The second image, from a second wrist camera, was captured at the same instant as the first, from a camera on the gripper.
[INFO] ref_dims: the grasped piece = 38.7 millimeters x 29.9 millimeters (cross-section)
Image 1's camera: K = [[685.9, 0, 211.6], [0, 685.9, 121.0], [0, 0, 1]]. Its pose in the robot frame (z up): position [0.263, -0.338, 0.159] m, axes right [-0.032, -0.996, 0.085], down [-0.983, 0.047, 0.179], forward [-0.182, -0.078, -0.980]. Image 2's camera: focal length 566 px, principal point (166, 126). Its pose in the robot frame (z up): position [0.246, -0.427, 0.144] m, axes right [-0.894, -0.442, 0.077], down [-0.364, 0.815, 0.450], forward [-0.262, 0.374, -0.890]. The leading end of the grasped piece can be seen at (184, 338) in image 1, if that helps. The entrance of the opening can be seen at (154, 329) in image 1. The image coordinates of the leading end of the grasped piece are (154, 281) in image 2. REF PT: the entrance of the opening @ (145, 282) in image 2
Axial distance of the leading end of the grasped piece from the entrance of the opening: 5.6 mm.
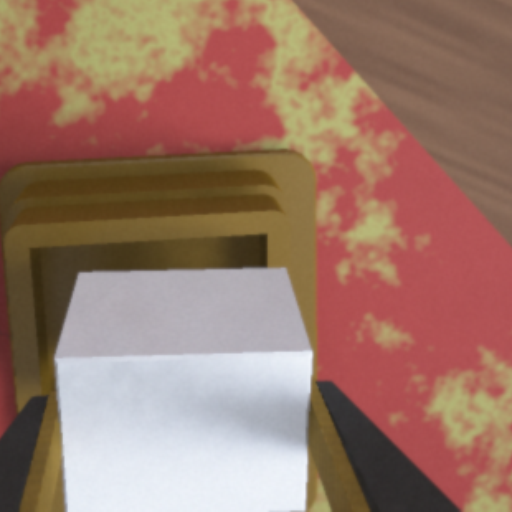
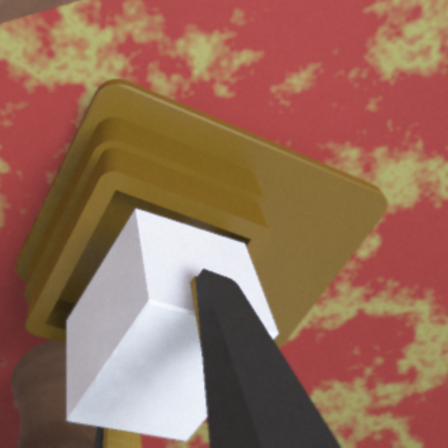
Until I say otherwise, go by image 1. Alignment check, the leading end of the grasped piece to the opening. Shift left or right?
Left
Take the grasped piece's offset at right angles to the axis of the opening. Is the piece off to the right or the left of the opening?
It's off to the right.
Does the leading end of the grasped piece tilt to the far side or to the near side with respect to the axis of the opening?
Near side
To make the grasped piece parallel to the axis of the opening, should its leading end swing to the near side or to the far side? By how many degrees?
5° to the far side
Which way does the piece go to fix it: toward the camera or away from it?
Away from the camera, 0.6 mm.
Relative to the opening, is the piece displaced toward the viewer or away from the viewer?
Toward the viewer
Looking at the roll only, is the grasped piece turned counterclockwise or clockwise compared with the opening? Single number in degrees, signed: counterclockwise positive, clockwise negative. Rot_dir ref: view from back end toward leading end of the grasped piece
-1
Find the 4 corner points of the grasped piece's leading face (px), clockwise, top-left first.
(82, 273), (282, 269), (278, 398), (89, 404)
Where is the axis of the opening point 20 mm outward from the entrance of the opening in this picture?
(154, 384)
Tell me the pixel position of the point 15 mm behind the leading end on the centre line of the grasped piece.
(184, 388)
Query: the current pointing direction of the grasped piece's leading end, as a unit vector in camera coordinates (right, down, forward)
[-0.05, -0.27, 0.96]
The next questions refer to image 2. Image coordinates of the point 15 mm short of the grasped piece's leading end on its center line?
(162, 330)
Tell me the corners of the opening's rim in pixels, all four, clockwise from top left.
(115, 189), (251, 239), (170, 360), (44, 324)
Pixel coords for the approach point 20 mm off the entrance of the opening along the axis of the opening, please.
(149, 343)
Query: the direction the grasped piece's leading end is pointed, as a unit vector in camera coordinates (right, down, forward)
[-0.14, -0.52, 0.84]
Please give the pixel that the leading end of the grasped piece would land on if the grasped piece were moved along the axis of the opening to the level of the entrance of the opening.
(152, 266)
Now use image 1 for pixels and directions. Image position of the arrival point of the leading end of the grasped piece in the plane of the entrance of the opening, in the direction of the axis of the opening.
(182, 324)
